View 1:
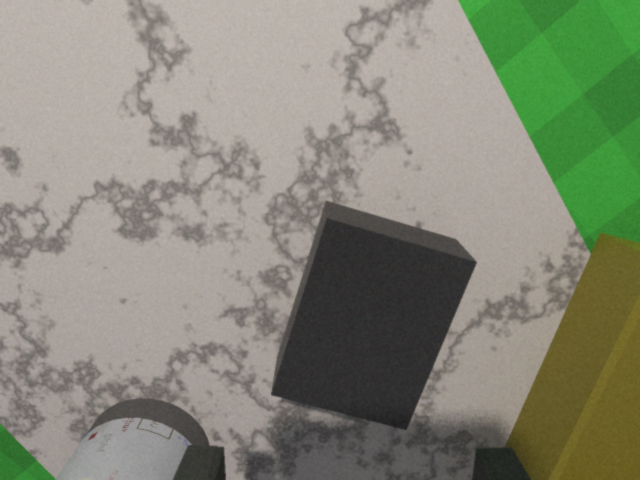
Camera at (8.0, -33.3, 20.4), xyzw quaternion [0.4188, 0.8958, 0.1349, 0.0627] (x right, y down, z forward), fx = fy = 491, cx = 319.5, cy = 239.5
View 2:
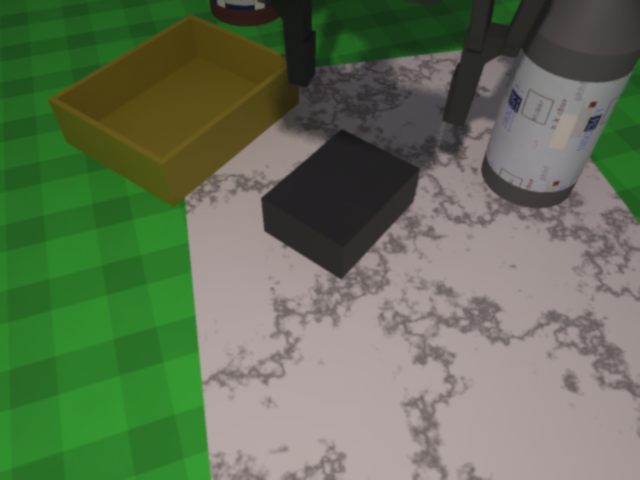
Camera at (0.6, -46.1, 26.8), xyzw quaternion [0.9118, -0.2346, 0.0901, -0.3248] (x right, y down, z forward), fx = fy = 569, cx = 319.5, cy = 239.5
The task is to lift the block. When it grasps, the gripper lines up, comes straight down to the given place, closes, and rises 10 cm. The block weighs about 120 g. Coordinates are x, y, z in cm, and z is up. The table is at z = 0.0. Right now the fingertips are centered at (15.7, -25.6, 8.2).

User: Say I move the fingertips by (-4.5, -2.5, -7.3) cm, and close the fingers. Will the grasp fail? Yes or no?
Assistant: Yes
